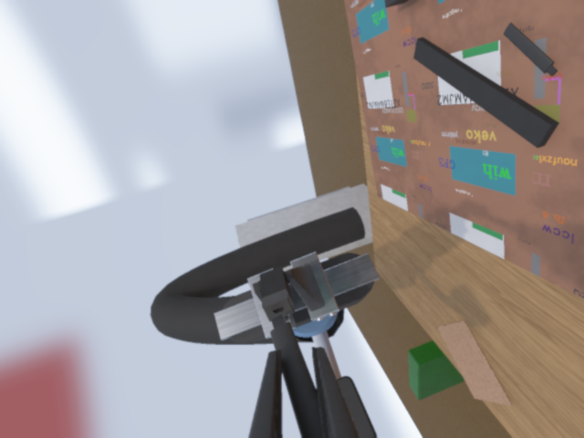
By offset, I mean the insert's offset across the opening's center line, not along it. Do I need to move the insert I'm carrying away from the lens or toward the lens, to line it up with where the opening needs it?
I need to move it toward the lens.

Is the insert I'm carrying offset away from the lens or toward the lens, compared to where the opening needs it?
It's offset away from the lens.

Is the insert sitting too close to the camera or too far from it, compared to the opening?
Too far

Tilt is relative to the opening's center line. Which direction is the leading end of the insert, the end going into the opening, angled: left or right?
left

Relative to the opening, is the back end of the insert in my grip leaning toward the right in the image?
Yes

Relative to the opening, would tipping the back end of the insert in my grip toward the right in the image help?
No

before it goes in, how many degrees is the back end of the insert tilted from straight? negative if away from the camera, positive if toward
-4°

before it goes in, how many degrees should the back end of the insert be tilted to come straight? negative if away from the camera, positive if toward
+4°

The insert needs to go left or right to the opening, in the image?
Right
